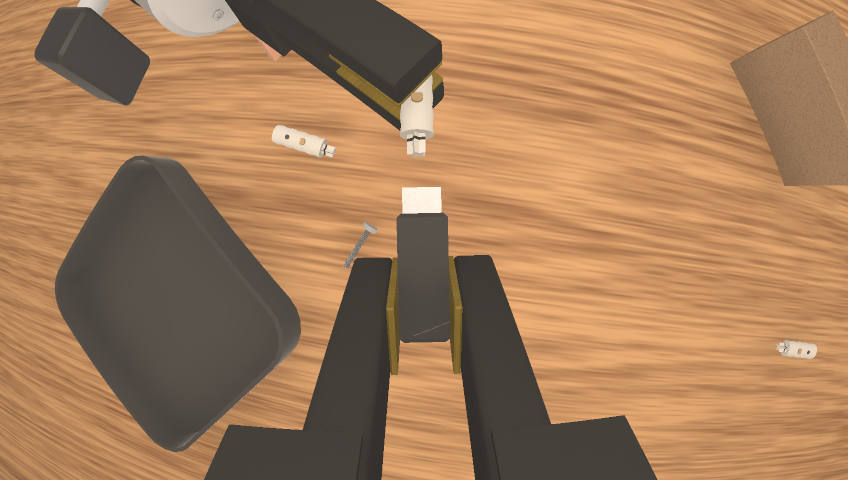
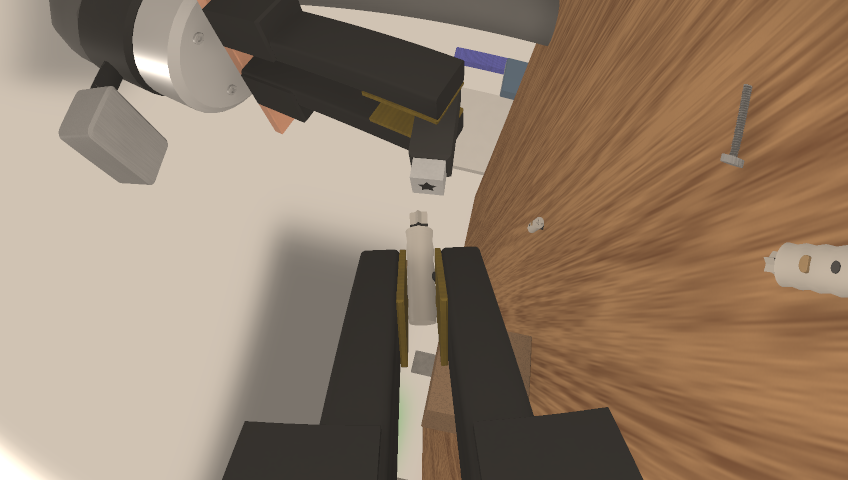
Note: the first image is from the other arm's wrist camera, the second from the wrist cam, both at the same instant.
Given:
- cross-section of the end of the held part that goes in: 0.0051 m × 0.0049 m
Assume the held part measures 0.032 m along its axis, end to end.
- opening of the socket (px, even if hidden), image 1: x=421, y=189
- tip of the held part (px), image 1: x=417, y=154
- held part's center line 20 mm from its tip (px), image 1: x=416, y=90
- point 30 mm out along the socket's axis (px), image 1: x=419, y=84
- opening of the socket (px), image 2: x=427, y=186
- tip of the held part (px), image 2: x=418, y=213
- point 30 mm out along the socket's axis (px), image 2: x=412, y=282
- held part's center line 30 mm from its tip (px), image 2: x=422, y=315
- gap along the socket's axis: 9.4 mm
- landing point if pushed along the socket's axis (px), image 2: x=423, y=184
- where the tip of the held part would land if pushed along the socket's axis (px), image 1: x=417, y=188

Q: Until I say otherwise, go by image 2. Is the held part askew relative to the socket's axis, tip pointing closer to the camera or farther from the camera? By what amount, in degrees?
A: farther, 1°
